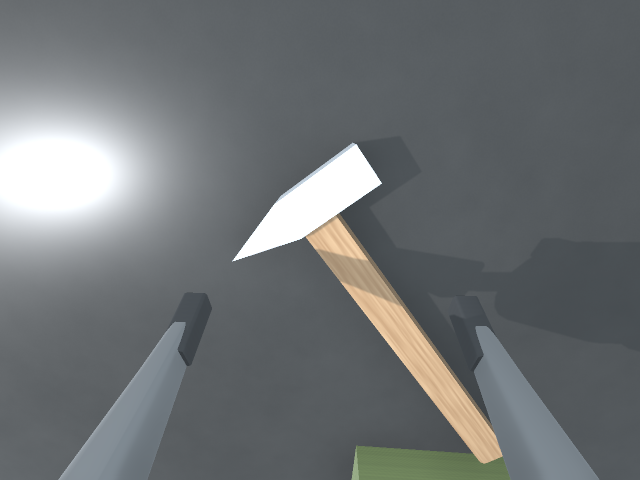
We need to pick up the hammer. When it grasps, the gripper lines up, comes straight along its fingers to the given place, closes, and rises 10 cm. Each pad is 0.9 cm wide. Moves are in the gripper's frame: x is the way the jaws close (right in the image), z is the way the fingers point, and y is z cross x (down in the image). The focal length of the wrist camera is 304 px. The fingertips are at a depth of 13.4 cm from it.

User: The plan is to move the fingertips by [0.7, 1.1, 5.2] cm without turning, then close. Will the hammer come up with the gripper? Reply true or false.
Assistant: false
